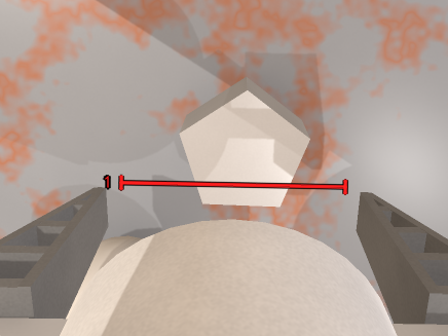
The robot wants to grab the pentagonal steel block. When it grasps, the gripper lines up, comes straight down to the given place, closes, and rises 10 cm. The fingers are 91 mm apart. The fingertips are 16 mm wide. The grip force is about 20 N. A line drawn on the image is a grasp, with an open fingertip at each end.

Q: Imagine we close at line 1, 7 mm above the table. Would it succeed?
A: Yes.
